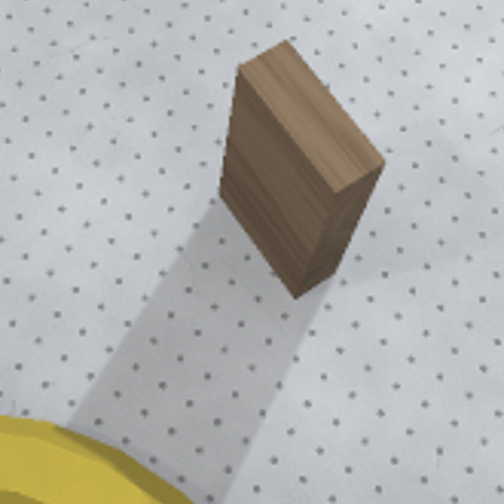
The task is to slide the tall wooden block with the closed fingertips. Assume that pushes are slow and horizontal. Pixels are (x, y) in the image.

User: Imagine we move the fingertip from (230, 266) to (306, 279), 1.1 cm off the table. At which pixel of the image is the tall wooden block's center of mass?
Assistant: (291, 180)

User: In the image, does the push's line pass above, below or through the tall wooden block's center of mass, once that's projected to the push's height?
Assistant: Below it

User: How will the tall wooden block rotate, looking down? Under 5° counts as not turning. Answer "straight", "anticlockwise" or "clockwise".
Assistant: anticlockwise
